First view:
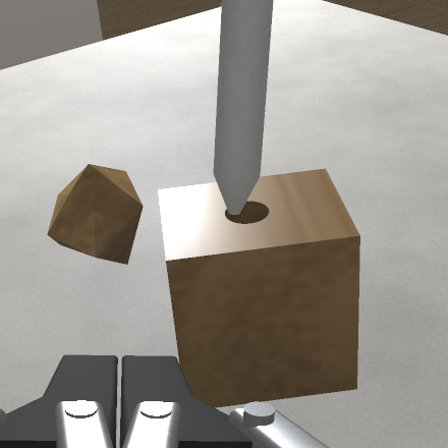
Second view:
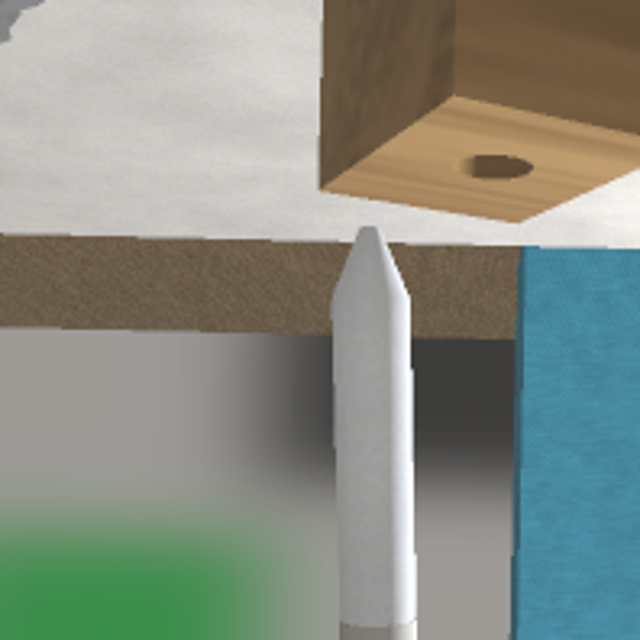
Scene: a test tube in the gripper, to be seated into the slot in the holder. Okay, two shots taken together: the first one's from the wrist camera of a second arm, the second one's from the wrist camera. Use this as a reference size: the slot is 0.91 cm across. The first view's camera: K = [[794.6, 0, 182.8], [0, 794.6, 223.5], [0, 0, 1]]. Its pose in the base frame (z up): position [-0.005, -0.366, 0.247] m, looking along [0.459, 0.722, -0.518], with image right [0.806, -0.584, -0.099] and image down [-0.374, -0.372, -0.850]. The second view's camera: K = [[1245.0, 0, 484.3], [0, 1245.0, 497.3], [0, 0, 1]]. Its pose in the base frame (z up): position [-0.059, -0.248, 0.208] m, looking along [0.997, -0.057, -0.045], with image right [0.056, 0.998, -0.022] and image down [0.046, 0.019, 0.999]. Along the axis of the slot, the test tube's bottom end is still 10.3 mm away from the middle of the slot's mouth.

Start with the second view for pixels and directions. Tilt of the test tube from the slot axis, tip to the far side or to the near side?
Near side
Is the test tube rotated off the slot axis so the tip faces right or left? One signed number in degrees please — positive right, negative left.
-2
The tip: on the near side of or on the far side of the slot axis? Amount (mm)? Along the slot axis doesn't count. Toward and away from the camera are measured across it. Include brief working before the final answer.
The second view: tip at (369, 227), slot at (493, 167)
The first view: tip at (234, 212), slot at (246, 212)
Let g be the gap along the axis, d the offset away from the second view's camera, and s the offset to the right in the second view
s ≈ -13.3 mm
In the second view it looks 6.3 mm out along the axis: 0.95 g + 0.3 d + 0.01 s = 6.3
In the first view it looks -2.2 mm across the axis (right is positive): 0.85 d - 0.53 s = -2.2
Solving: g = 10.2 mm, d = -10.9 mm
Final answer: Near side, 10.9 mm
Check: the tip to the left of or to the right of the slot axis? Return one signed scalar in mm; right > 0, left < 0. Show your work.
Tip at (369, 227), slot at (493, 167)
Gap along the axis ≈ 10.3 mm
Pushed straight in, it lands at (371, 130)
Its miss has a component of 122.2 px left
Scale that way ≈ 9.17 px/mm
Offset = 122.2 / 9.17 = 13.3 mm
Final answer: -13.3
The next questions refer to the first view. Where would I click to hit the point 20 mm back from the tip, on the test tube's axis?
(241, 104)
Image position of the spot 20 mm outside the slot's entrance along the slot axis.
(240, 122)
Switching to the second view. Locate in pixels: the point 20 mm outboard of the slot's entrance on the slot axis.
(489, 342)
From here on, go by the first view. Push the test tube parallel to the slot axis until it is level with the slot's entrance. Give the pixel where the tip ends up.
(237, 260)
